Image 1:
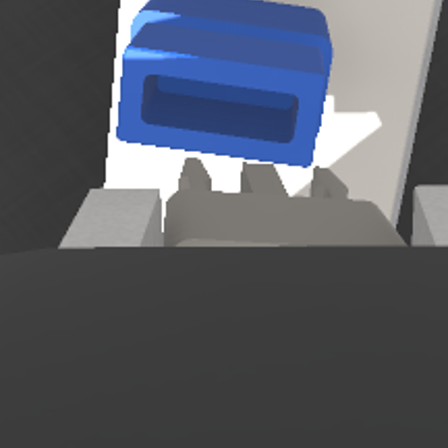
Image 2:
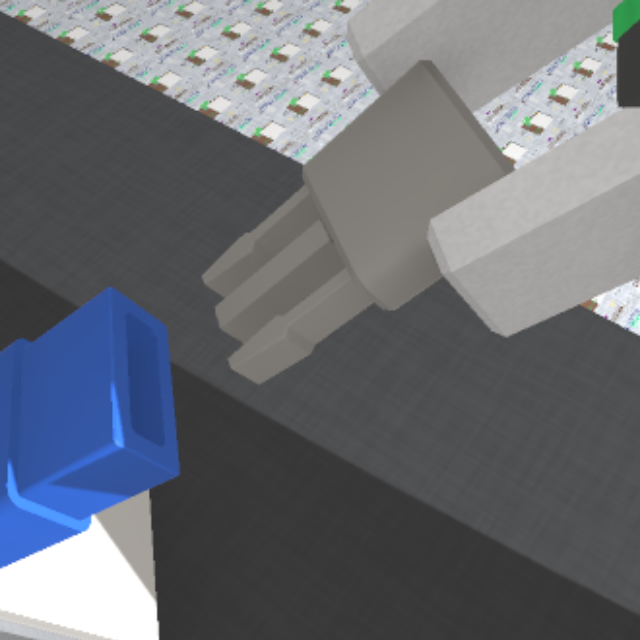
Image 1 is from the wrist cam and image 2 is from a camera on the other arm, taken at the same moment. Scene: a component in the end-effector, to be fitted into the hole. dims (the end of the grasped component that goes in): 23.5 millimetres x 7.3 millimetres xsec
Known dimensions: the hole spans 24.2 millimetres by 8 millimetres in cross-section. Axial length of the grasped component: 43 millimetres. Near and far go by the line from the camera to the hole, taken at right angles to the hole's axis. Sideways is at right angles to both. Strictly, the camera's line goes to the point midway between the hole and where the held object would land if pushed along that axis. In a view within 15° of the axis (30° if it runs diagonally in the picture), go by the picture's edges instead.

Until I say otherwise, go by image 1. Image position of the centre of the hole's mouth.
(219, 109)
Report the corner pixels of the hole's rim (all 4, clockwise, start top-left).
(144, 72), (300, 95), (292, 144), (139, 122)
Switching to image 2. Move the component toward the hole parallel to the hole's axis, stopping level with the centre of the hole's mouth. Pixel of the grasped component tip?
(170, 363)
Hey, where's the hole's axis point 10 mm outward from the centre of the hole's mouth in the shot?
(192, 348)
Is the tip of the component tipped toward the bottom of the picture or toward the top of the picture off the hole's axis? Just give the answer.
down
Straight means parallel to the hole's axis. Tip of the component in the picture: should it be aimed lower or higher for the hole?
higher
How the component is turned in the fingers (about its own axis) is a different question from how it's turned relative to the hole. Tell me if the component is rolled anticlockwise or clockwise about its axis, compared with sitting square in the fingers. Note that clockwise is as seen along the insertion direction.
clockwise
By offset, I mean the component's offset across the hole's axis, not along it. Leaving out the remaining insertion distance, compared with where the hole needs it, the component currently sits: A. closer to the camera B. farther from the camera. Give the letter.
B
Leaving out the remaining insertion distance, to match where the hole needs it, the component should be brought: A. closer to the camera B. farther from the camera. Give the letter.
A
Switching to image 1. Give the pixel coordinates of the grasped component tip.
(255, 186)
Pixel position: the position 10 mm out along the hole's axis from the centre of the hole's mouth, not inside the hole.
(215, 126)
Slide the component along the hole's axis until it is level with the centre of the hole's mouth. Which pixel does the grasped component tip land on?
(257, 161)
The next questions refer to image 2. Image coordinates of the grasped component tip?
(229, 328)
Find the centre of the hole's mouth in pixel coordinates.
(144, 377)
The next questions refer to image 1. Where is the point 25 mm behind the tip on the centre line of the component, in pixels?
(275, 240)
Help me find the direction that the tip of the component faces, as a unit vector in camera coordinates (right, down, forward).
[-0.12, -0.33, 0.94]
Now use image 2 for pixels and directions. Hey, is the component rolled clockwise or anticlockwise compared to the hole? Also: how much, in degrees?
anticlockwise, 2°
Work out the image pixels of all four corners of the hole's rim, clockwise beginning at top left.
(125, 309), (156, 331), (165, 449), (131, 430)
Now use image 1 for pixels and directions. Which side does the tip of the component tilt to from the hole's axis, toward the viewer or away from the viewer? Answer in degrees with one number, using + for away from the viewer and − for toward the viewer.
4
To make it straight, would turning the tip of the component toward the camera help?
Yes
